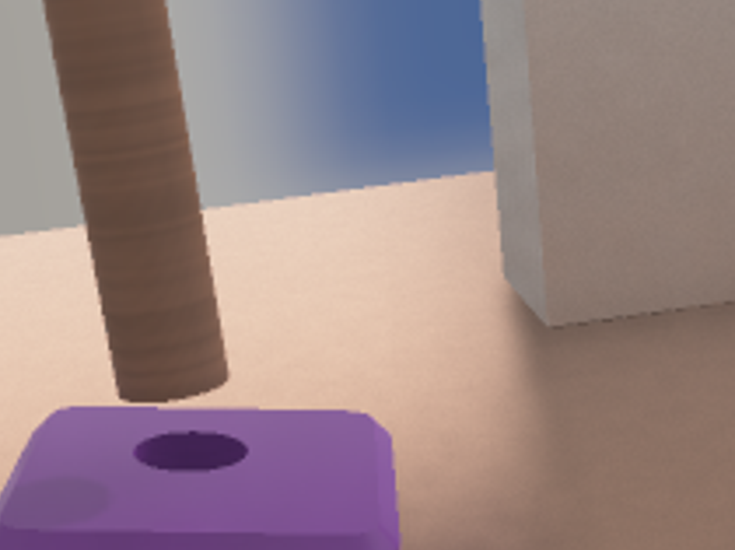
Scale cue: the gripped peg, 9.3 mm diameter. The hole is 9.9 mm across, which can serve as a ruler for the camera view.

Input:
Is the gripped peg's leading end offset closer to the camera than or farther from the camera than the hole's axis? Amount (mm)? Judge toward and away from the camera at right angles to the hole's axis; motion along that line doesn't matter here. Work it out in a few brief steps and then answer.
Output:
Leading end at x=174, y=385, hole at x=190, y=451
Gap along the axis ≈ 7.1 mm
Pushed straight in, it lands at x=175, y=465
Its miss has a component of 14.5 px closer to the camera
Scale that way ≈ 4.16 px/mm
Offset = 14.5 / 4.16 = 3.5 mm
Final answer: closer, 3.5 mm

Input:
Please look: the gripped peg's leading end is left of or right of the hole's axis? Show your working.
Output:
Leading end at x=174, y=385, hole at x=190, y=451
Gap along the axis ≈ 7.1 mm
Pushed straight in, it lands at x=175, y=465
Its miss has a component of 15.6 px left
Scale that way ≈ 11.81 px/mm
Offset = 15.6 / 11.81 = 1.3 mm
Final answer: left

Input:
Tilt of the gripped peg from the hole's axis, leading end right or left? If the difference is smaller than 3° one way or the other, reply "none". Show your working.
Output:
Leading end at x=174, y=385
30 mm back along its center line: x=107, y=15
If it were straight, that would be at x=167, y=12
The difference has a component of 60.9 px left
At about 13.15 px/mm, that's 60.9 / 13.15 = 4.6 mm
Its rear end leans asin(4.6 / 30) = 9° that way, so its leading end points right
Final answer: right

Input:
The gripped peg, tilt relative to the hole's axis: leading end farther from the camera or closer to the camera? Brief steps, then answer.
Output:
If it were straight, the gripped peg would be seen about 72° from end-on
It's seen about 75° from end-on
Its rear end leans 75 - 72 = 3° farther from the camera, so its leading end points closer to the camera
Final answer: closer
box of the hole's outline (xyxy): [133, 431, 247, 471]
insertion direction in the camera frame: [-0.03, 0.94, 0.34]
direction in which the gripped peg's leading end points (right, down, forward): [0.13, 0.94, 0.31]
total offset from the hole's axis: 3.7 mm
